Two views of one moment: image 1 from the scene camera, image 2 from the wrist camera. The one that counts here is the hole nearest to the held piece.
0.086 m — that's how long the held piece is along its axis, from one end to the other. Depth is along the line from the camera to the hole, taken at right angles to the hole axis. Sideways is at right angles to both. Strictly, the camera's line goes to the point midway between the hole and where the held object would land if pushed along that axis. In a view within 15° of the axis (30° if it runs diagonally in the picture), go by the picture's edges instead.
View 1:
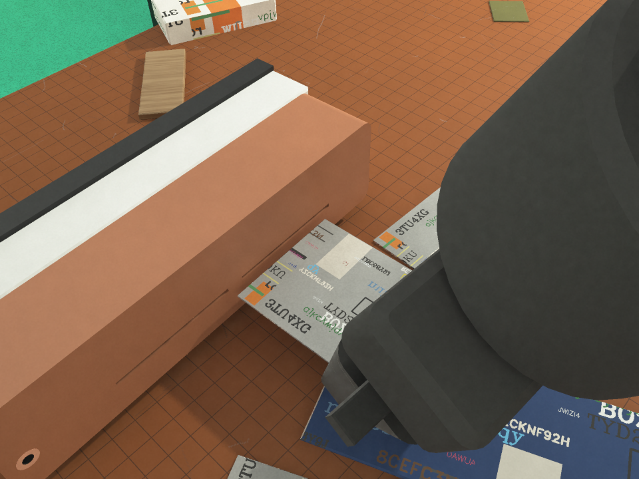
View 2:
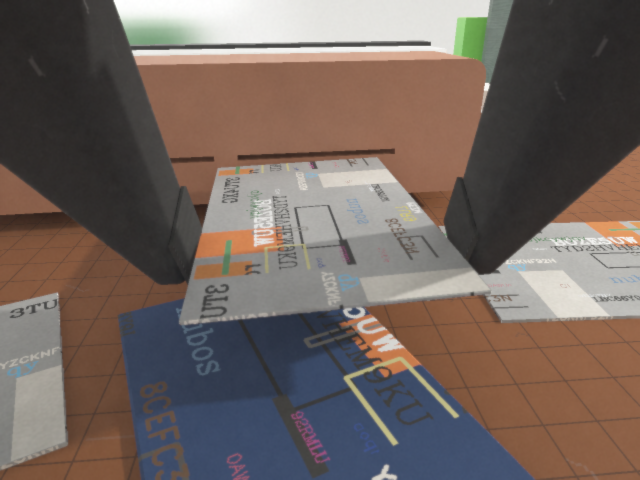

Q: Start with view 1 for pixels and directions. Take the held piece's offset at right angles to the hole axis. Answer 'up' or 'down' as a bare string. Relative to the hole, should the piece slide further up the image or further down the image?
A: up
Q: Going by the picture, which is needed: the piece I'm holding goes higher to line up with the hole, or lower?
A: higher
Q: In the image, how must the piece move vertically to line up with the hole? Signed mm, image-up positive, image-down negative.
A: +6.9 mm
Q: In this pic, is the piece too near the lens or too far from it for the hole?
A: Too near
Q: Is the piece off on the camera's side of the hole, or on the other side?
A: the camera's side
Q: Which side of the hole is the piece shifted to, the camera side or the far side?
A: The camera side, 2.1 mm.
